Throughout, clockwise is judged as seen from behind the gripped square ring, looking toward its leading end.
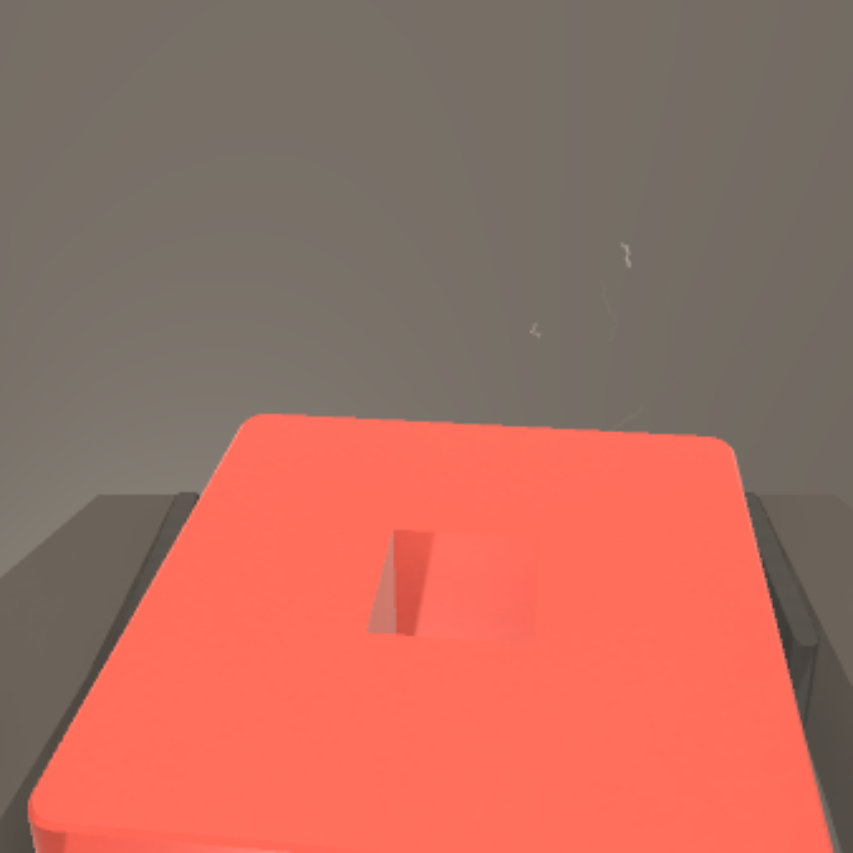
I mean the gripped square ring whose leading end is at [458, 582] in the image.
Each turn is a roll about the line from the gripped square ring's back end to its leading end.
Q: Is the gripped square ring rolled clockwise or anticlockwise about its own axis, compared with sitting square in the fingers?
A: anticlockwise
